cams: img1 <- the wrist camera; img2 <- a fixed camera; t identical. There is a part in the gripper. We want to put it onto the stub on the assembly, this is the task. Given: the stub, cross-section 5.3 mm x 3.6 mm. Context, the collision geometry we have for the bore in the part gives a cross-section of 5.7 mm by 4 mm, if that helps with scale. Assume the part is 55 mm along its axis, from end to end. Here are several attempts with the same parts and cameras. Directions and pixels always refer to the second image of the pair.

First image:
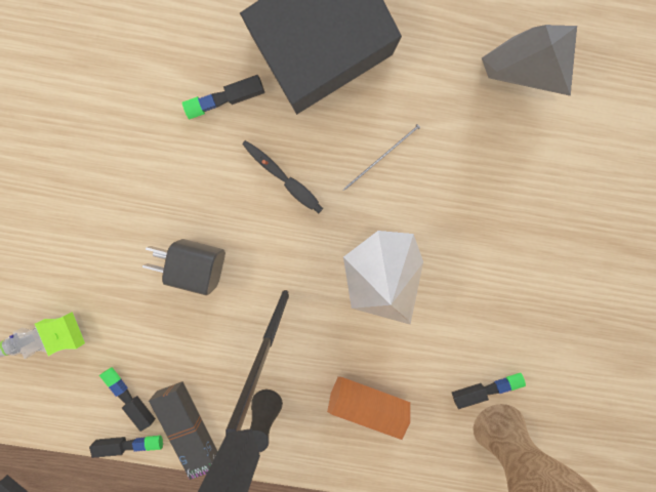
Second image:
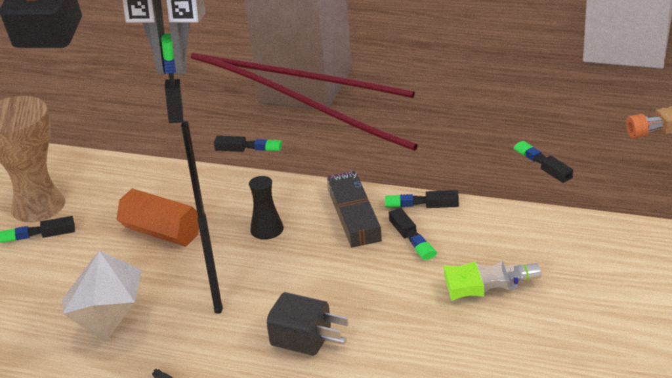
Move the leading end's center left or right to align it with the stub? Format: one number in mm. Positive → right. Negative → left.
4.4
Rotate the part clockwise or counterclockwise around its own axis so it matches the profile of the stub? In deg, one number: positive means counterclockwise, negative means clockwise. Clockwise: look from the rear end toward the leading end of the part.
-14
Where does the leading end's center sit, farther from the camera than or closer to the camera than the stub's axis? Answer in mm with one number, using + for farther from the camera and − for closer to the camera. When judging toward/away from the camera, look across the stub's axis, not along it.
2.2
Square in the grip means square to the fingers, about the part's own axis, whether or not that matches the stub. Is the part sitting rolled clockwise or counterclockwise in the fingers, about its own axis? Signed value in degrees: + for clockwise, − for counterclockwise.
-14
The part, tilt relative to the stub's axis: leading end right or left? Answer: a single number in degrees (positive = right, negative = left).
-4
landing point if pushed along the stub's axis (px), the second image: (176, 122)
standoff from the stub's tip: 3.1 mm

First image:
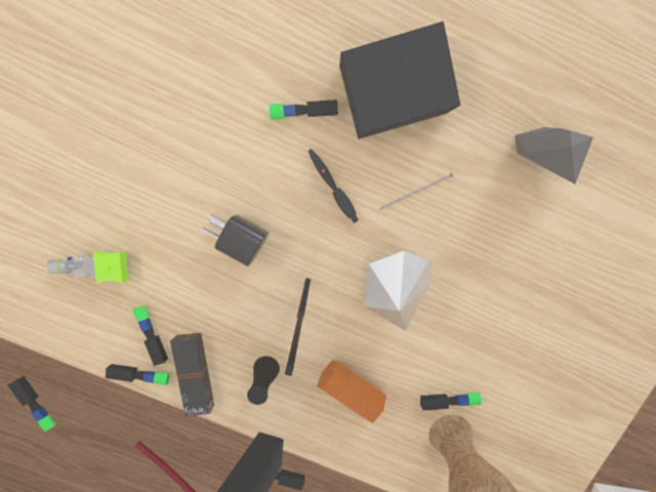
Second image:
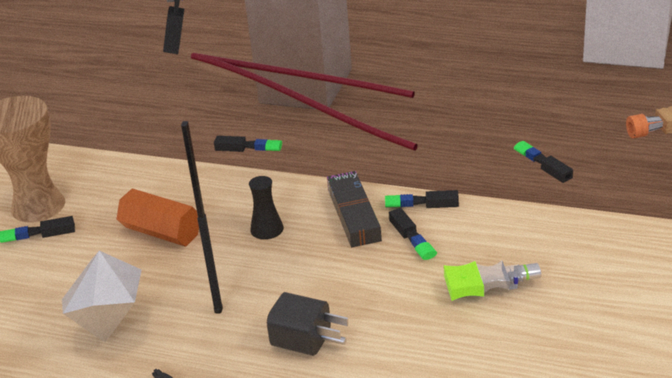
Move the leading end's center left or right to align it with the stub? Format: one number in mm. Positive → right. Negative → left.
-0.2
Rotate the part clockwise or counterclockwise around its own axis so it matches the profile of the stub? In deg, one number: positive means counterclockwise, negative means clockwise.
-9
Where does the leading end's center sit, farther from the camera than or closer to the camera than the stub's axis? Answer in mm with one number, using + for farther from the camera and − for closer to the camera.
-2.2
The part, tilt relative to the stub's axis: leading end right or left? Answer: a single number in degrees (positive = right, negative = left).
-15
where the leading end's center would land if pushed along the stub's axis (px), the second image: (185, 125)
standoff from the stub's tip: 52.1 mm

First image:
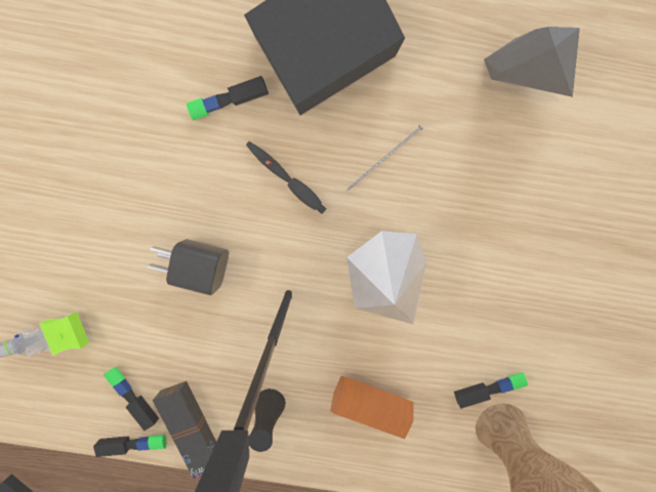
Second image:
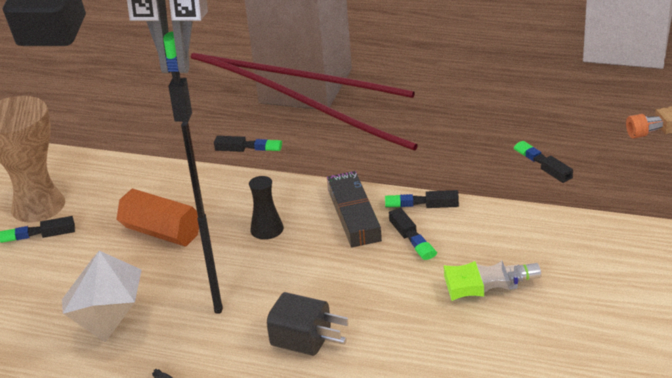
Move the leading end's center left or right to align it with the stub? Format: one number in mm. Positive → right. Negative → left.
0.0
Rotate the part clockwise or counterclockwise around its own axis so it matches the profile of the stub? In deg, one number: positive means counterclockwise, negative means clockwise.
0
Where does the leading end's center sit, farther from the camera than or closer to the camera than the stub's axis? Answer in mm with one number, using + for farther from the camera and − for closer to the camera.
0.0
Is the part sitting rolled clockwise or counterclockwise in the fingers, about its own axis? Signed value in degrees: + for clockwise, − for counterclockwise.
0
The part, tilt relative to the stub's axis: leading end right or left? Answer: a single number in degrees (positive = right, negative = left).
-1
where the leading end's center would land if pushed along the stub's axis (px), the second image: (184, 123)
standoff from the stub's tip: 4.3 mm

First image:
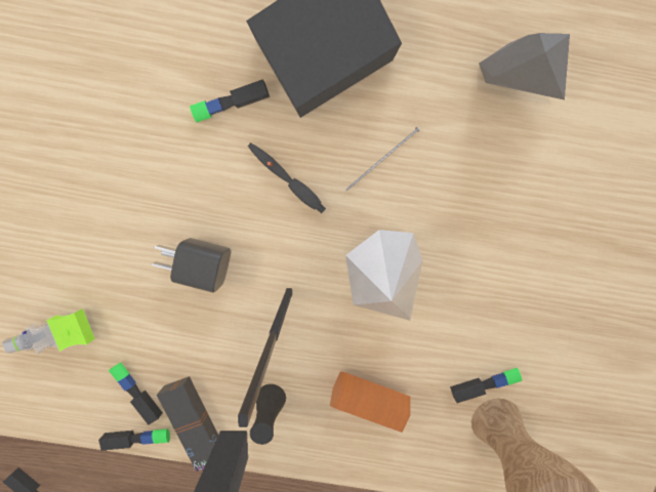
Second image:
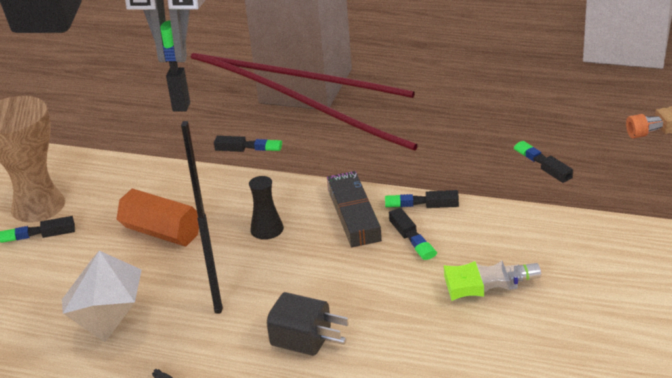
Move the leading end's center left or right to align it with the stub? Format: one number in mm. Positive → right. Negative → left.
0.0
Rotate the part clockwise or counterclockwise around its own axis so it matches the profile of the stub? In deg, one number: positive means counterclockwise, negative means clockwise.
0
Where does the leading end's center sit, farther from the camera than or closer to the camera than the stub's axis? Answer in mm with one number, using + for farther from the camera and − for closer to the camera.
0.0
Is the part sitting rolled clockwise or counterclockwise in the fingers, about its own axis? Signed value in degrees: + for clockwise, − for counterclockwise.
0
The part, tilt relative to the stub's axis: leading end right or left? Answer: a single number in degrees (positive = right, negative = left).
0
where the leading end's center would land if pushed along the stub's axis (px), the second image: (184, 123)
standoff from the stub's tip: 11.6 mm

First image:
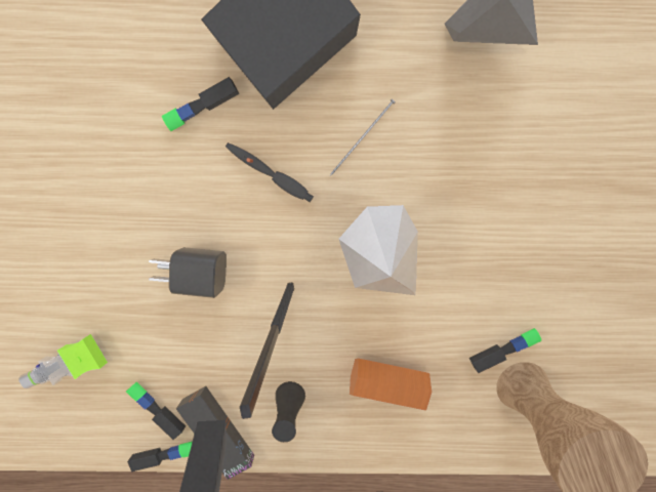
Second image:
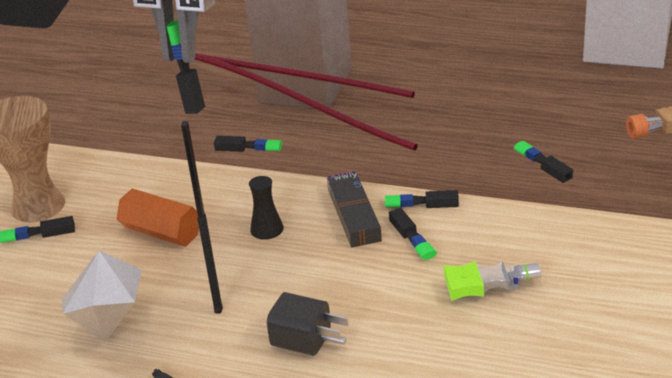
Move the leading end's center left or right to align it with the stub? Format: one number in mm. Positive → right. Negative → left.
-7.7
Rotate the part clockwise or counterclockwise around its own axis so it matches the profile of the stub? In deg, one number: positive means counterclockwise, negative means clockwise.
13
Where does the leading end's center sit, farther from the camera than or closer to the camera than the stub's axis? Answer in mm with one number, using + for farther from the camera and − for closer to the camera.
-3.4
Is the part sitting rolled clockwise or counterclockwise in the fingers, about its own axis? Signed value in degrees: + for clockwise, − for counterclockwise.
5
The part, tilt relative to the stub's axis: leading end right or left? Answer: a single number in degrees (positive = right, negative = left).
4
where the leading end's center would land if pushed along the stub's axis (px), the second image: (197, 124)
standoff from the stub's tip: 9.8 mm
